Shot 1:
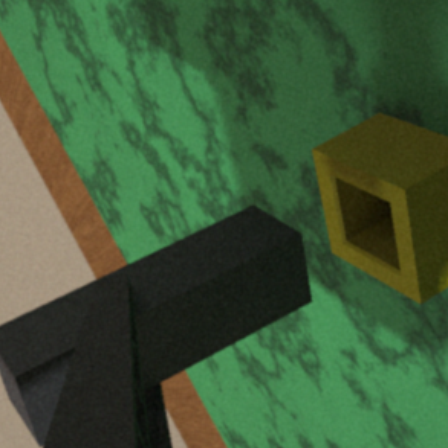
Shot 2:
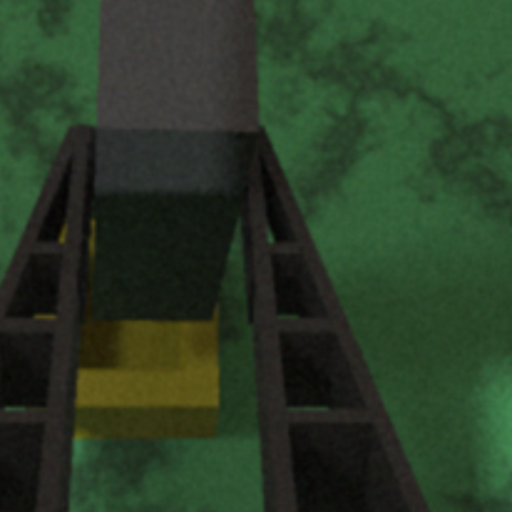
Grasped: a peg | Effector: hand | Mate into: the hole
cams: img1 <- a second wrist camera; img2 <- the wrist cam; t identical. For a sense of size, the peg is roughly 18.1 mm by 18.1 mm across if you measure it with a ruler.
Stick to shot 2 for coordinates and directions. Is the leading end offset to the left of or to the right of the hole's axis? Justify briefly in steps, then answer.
Leading end at [152, 262], hole at [123, 309]
Gap along the axis ≈ 23.5 mm
Pushed straight in, it lands at [153, 310]
Its miss has a component of 30.1 px right
Scale that way ≈ 5.97 px/mm
Offset = 30.1 / 5.97 = 5.0 mm
Answer: Right
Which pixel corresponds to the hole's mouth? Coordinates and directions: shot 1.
[364, 224]
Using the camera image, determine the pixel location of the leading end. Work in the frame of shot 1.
[282, 252]
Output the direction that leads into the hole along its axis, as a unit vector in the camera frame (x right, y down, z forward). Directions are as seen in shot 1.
[0.85, -0.43, 0.31]
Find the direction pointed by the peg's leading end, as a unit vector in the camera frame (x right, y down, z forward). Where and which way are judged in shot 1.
[0.87, -0.38, 0.32]
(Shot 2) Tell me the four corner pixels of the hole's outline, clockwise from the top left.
[68, 254], [180, 254], [180, 368], [63, 368]
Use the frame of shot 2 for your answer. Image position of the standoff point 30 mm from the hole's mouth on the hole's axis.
[118, 247]
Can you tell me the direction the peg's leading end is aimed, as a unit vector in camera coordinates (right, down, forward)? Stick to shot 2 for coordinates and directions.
[-0.05, 0.56, 0.83]
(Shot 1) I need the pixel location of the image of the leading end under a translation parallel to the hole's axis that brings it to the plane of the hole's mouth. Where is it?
[362, 206]
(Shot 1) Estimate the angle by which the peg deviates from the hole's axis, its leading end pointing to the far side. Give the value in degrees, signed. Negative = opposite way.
+1
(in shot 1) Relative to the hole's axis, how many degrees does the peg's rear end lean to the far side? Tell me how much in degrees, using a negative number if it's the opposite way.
-1
